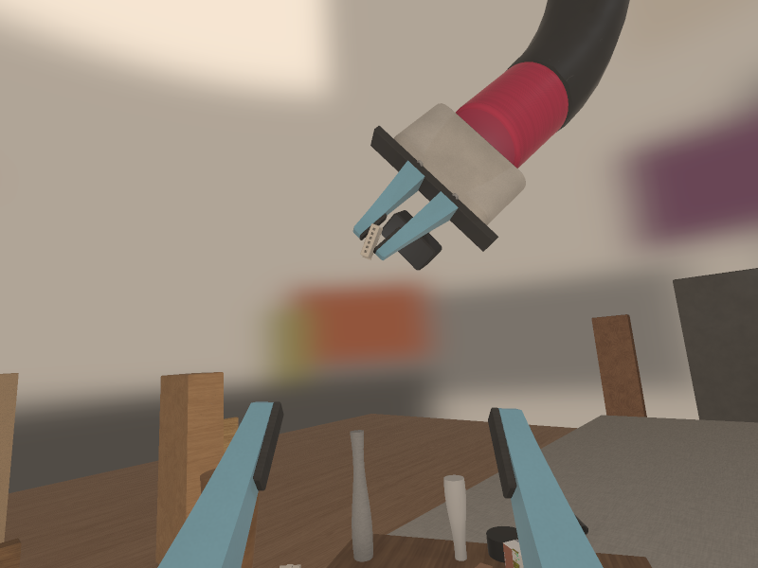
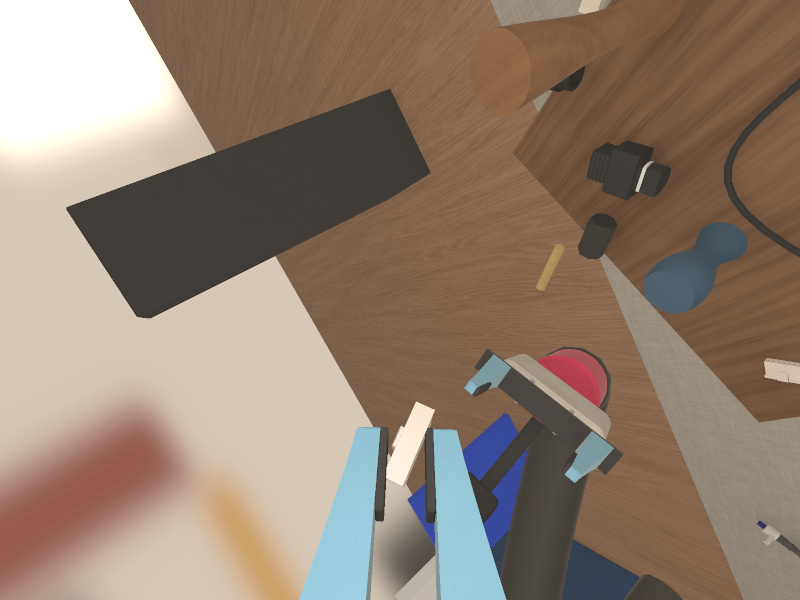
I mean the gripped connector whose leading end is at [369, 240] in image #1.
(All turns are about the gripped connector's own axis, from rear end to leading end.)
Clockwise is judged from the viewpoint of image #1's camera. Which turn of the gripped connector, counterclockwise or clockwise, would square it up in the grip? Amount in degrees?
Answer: 23° clockwise
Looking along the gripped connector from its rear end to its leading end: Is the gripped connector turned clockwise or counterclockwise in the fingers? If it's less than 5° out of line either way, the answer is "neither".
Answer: Clockwise
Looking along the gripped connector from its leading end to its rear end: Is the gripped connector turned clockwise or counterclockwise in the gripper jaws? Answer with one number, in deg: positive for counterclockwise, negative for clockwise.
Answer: 23
